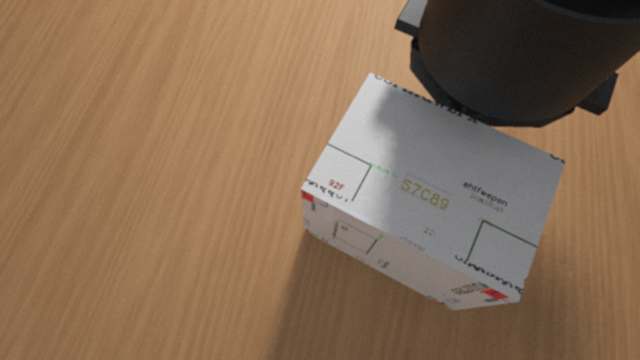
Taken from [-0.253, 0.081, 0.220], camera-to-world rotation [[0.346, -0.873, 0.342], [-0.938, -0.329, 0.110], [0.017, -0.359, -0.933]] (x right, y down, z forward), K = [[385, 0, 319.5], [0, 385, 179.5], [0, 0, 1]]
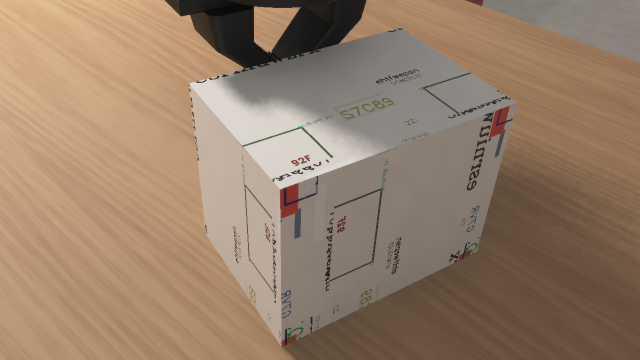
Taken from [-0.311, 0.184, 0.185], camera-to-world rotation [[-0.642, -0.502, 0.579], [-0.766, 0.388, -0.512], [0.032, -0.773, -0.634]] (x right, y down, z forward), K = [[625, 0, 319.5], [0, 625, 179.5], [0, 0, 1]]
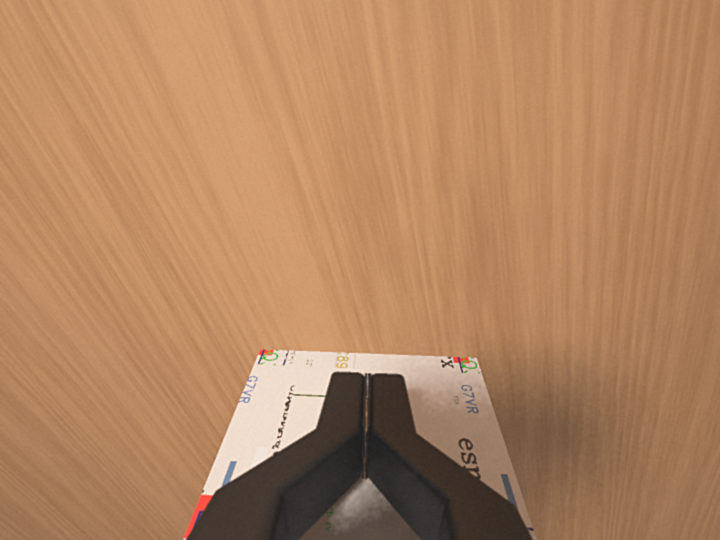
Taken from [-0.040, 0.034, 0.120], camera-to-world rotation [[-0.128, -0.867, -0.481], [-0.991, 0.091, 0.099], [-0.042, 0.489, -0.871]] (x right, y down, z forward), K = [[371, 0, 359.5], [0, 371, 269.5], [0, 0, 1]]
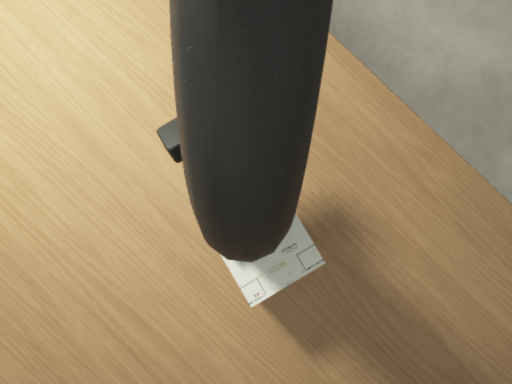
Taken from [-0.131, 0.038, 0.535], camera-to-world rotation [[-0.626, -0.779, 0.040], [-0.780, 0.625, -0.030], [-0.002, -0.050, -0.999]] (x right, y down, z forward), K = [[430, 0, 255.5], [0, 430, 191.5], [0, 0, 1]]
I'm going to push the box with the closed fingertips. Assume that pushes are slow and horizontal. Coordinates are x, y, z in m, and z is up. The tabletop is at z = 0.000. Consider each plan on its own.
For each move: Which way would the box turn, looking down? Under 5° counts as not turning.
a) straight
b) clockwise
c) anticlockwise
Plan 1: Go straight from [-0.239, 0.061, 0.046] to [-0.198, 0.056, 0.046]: a
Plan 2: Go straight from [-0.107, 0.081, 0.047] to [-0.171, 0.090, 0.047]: c
